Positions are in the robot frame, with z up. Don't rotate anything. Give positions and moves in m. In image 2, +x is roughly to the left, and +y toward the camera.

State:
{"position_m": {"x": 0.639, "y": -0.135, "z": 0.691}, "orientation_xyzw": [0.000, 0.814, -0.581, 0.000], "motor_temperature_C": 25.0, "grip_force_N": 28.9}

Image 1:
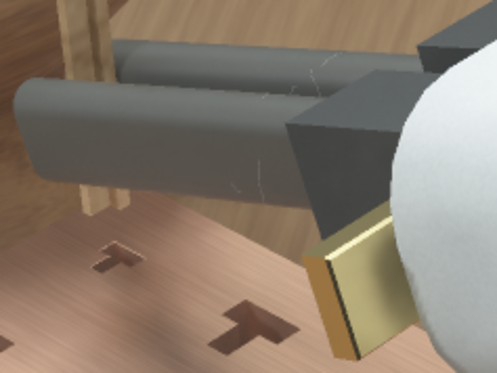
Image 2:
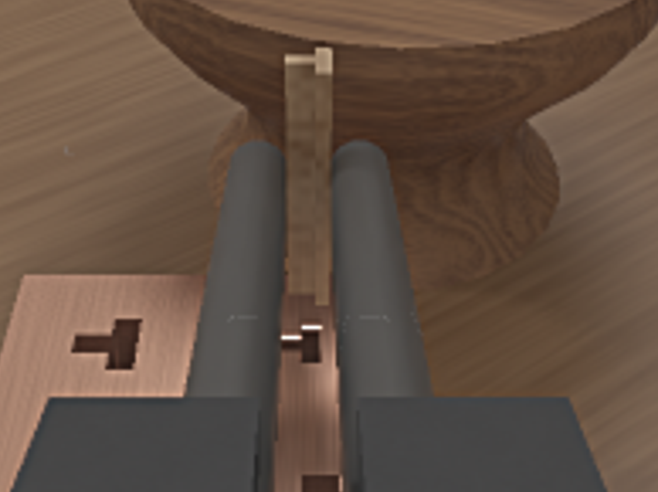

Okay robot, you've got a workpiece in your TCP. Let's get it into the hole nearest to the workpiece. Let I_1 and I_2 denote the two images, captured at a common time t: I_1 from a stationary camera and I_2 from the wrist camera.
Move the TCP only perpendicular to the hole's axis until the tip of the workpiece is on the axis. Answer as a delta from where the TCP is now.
{"x": 0.002, "y": 0.004, "z": 0.000}
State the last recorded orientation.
[0.000, 0.814, -0.581, 0.000]
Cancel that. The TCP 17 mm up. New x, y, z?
{"x": 0.639, "y": -0.135, "z": 0.708}
